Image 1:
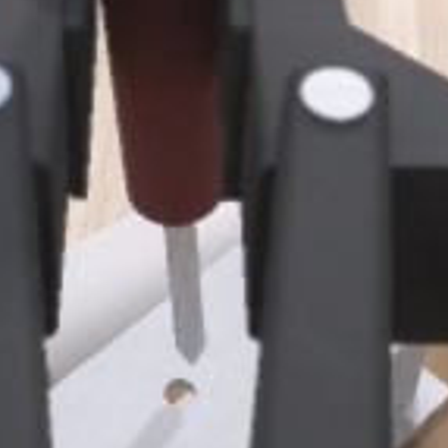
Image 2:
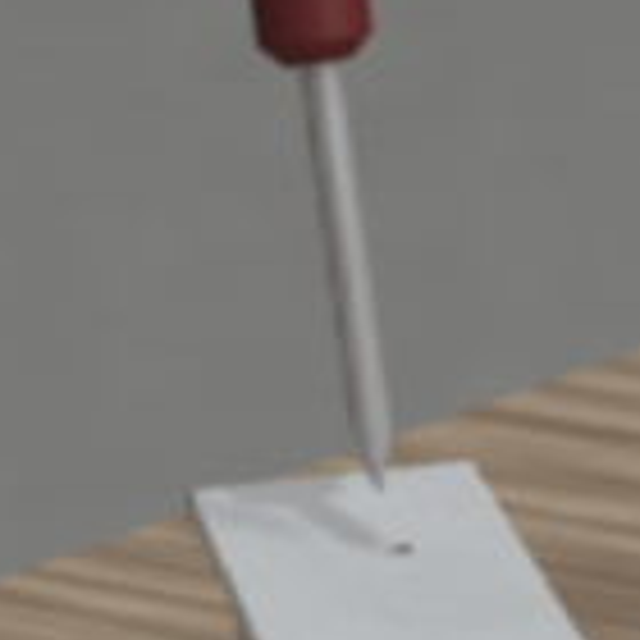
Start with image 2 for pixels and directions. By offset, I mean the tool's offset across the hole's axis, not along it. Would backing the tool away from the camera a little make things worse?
No

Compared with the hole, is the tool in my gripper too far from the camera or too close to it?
It's too close to the camera.

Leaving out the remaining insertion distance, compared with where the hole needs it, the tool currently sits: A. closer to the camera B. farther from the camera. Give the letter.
A

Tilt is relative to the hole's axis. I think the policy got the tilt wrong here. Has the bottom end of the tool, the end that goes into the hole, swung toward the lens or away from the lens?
toward

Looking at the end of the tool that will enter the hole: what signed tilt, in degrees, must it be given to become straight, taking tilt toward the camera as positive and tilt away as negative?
-10°

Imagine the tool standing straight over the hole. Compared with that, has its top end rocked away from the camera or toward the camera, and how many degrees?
Away from the camera, 10 degrees.

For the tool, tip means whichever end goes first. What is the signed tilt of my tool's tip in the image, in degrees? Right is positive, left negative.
4°

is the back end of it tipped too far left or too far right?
left

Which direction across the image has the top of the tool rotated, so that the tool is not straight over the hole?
Left
